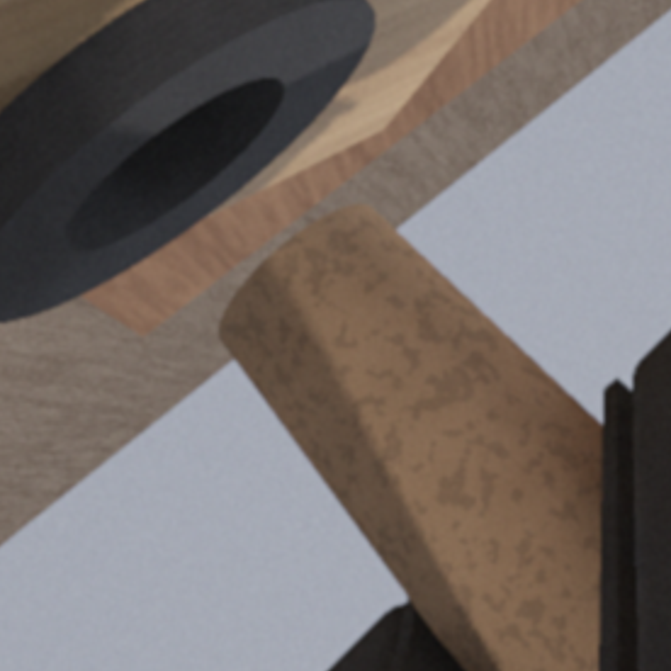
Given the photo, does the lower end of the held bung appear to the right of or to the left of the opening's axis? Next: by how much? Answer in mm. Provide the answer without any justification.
Right, 1.5 mm
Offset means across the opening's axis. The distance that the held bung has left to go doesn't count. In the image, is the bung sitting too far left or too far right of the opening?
Right
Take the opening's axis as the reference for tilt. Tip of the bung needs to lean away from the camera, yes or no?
No
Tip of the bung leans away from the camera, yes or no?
Yes
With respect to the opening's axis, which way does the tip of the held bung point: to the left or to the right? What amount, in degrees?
Left, 3.2°
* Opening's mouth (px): (175, 166)
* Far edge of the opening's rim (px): (197, 191)
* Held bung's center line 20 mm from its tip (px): (548, 559)
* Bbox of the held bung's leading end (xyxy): [218, 204, 375, 345]
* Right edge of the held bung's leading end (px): (374, 210)
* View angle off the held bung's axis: 71.3°
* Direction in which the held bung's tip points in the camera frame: [-0.66, -0.74, 0.14]
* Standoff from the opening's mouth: 8.3 mm
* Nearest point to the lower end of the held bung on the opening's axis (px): (274, 291)
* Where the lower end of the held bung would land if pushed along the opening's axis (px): (201, 151)
